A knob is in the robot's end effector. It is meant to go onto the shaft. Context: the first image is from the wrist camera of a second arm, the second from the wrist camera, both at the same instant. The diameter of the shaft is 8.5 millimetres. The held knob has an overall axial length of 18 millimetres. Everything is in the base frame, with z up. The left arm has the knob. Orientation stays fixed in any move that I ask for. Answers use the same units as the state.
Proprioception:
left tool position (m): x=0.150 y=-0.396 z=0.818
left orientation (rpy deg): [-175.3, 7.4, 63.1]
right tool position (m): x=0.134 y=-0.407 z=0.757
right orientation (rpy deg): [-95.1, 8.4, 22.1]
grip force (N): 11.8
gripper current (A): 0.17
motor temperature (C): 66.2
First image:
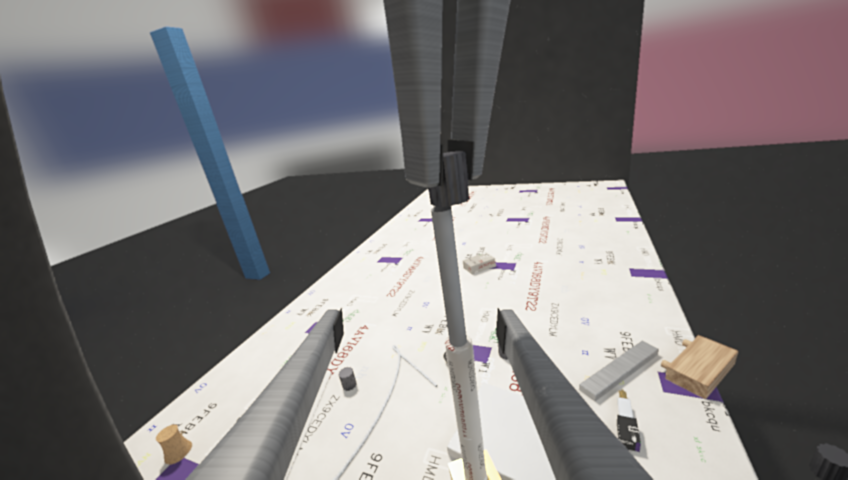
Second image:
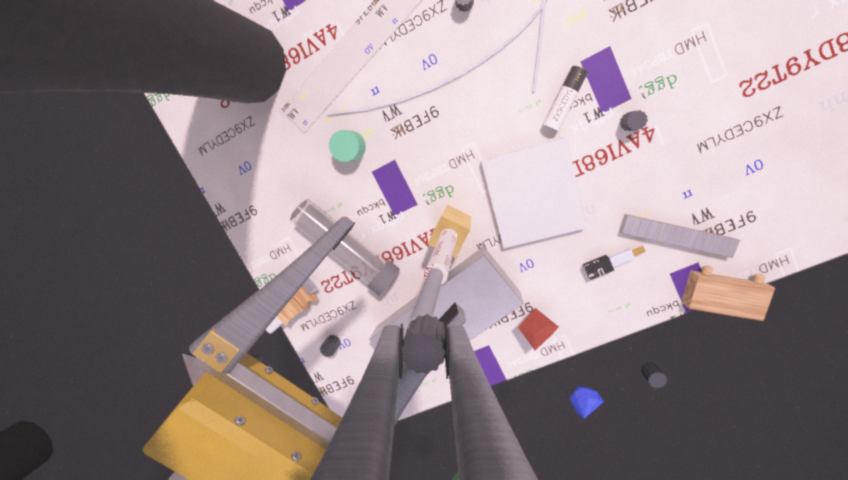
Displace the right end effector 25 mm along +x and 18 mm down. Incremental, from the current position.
x=0.025 y=0.000 z=-0.018
